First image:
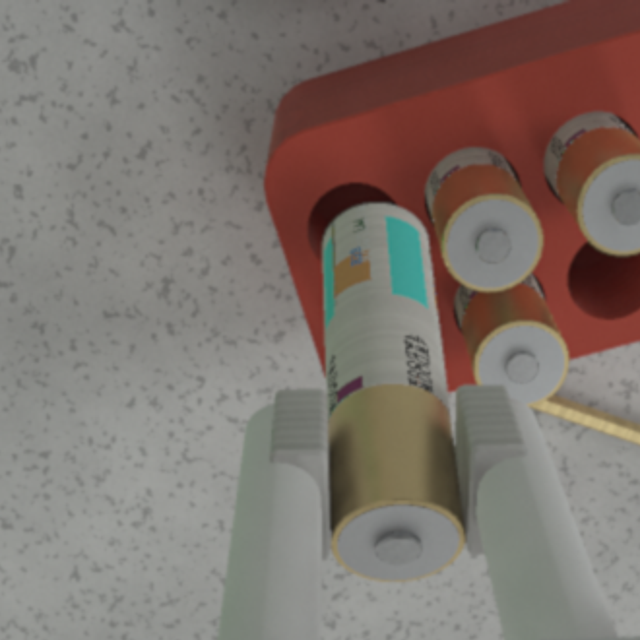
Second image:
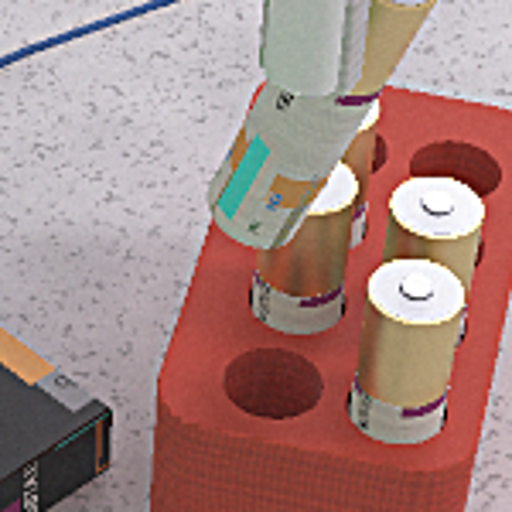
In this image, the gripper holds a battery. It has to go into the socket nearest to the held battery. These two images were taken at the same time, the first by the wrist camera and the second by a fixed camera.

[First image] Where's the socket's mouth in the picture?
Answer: [355, 230]

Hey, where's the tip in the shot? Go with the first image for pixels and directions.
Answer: [375, 246]

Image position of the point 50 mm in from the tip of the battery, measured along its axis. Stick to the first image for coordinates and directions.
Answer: [392, 461]

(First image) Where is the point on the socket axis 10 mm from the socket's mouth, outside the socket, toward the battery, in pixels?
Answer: [356, 246]

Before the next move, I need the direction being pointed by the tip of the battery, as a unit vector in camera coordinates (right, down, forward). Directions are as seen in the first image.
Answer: [-0.05, -0.75, 0.66]

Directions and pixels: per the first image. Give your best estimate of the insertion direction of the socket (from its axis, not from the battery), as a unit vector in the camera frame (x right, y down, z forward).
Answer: [-0.04, -0.49, 0.87]

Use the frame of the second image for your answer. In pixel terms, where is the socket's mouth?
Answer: [273, 383]

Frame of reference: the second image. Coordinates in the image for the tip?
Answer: [251, 210]

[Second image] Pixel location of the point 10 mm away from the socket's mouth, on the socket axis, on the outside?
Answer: [277, 345]

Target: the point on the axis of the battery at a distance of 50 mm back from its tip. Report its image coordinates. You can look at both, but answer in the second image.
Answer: [357, 27]

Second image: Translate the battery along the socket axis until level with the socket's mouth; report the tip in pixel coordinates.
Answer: [238, 358]

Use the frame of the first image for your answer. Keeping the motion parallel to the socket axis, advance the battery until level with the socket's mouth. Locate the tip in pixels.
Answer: [367, 186]

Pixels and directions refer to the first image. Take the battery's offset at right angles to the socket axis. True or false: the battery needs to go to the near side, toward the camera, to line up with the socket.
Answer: False

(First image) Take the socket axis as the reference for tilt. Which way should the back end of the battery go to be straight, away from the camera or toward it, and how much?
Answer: Toward the camera, 19.1 degrees.

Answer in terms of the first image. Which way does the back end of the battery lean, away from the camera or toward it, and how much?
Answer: Away from the camera, 19.1 degrees.

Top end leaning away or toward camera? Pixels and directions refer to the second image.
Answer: toward
